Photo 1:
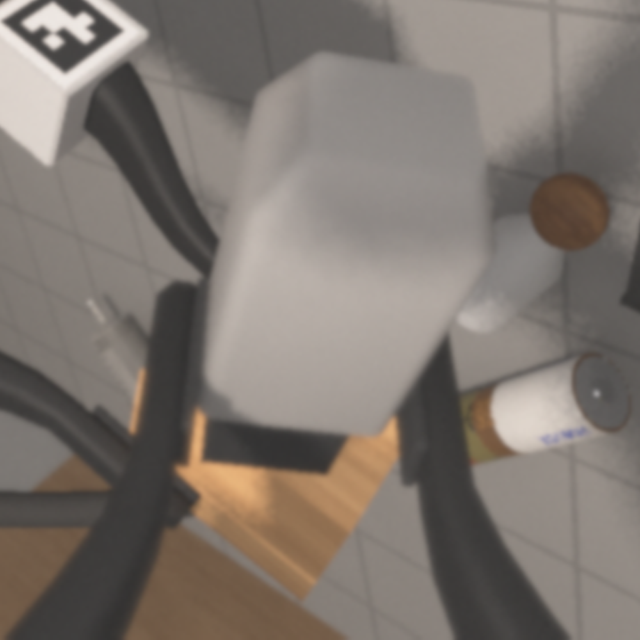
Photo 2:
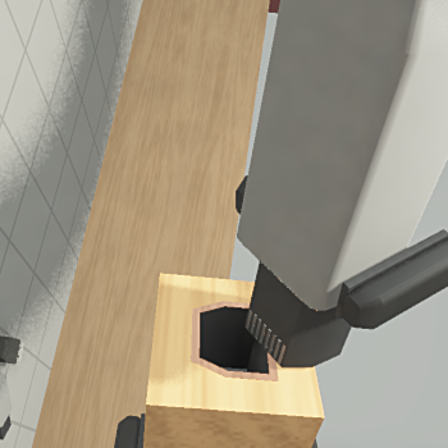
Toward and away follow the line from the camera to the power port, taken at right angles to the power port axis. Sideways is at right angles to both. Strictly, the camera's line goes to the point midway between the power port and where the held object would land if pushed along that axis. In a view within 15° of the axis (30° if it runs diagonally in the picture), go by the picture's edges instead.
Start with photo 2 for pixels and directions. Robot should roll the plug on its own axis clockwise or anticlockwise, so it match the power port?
clockwise
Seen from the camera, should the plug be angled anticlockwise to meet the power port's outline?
No
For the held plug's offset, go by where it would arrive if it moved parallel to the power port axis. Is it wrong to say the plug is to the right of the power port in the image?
No
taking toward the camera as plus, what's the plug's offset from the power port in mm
-2.4 mm
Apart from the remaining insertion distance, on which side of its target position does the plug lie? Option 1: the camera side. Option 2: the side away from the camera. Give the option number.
2
